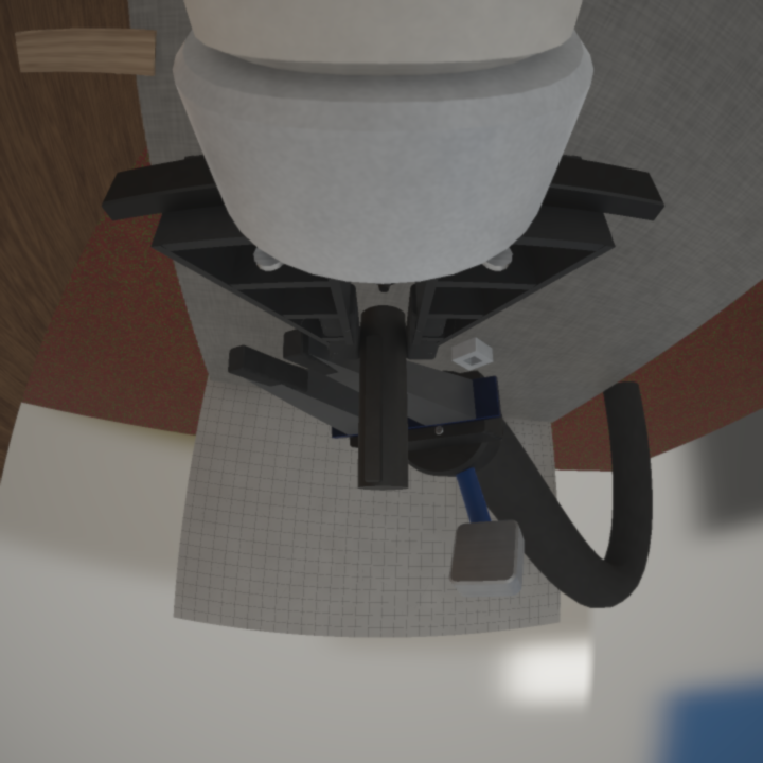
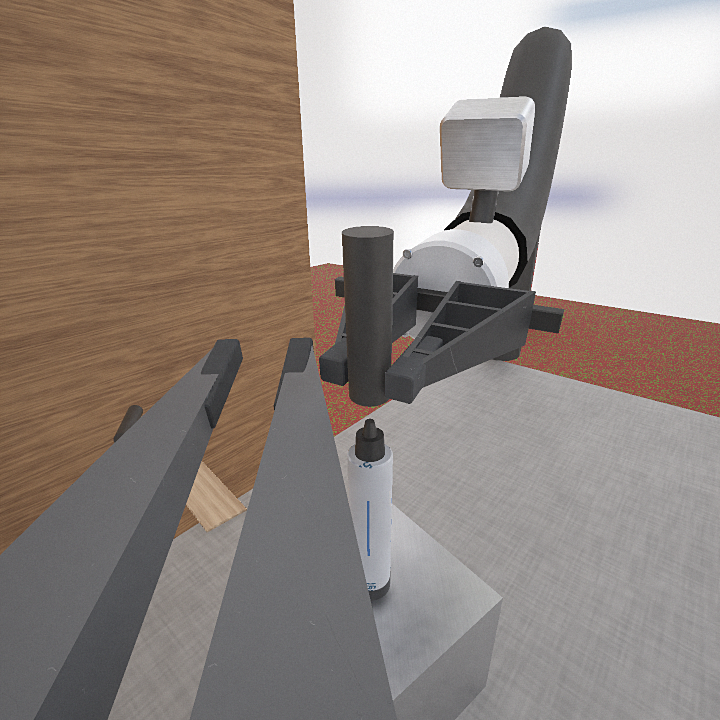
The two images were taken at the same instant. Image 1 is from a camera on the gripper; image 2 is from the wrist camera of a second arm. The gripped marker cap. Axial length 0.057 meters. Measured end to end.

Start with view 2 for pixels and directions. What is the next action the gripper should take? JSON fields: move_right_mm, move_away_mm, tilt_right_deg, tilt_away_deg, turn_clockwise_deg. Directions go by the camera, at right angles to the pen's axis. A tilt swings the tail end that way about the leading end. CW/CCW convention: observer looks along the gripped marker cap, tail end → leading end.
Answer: {"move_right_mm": -0.1, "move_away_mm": 0.0, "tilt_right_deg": 0, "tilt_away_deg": 6, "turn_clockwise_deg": 0}
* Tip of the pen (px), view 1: [384, 289]
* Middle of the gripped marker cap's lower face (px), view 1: [383, 315]
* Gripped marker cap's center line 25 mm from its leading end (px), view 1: [383, 385]
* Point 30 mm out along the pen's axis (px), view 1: [380, 365]
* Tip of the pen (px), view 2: [369, 421]
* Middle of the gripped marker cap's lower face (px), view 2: [369, 394]
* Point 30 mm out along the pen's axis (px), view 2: [369, 346]
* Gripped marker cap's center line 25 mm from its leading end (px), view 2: [369, 332]
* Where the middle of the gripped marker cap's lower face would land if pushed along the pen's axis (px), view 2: [370, 421]
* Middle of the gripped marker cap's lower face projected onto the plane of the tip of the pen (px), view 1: [384, 289]
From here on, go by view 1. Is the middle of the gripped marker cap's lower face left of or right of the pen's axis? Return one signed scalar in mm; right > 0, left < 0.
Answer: 0.1
